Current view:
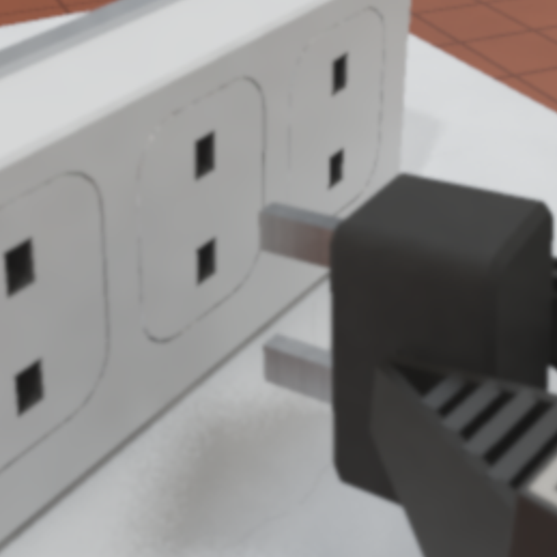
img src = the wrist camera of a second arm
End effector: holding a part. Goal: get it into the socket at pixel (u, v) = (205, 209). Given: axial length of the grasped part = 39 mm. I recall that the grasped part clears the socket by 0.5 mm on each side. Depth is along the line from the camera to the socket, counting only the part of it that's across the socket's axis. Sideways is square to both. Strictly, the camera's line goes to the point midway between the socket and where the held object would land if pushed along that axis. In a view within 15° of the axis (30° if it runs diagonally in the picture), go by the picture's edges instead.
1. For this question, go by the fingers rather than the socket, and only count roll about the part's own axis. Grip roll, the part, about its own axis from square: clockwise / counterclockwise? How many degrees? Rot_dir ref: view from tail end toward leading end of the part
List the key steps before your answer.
Across its leading end, its midline runs from (263, 205) to (268, 374)
Square in the fingers, that would run from (263, 205) to (268, 374)
So it's rolled about 0°
=> 0 degrees

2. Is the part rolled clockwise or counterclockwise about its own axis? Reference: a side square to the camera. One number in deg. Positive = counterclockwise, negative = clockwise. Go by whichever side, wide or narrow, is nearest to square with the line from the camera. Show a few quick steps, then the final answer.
Across its leading end, its midline runs from (263, 205) to (268, 374)
Square to the camera, that would run from (288, 200) to (242, 385)
So it's rolled about 33° counterclockwise
=> 33

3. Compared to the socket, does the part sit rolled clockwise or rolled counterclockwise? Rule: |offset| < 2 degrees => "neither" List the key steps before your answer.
Across its leading end, its midline runs from (263, 205) to (268, 374)
Matched to the socket, that would run from (259, 208) to (272, 370)
So it's rolled about 4° clockwise
=> clockwise

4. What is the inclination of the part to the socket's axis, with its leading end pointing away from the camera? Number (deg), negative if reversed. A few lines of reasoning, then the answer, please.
If it were straight, the part would be seen about 62° from end-on
It's seen about 63° from end-on
Its tail end leans 63 - 62 = 1° away from the camera, so its leading end points towards the camera
=> -1

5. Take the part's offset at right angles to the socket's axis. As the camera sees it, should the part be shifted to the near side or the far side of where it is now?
the far side

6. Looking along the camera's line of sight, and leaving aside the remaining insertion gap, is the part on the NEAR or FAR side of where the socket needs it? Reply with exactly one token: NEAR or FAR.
NEAR

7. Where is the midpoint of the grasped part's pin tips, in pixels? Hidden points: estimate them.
(266, 291)

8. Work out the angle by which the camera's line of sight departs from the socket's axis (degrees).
58 degrees

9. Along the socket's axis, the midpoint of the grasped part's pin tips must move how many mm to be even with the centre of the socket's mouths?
26.0 mm

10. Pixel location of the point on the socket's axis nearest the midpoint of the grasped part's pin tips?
(329, 262)

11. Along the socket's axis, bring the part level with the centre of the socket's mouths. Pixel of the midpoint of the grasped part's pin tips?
(138, 232)

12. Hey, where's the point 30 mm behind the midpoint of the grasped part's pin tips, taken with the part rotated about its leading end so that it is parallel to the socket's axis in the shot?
(450, 378)
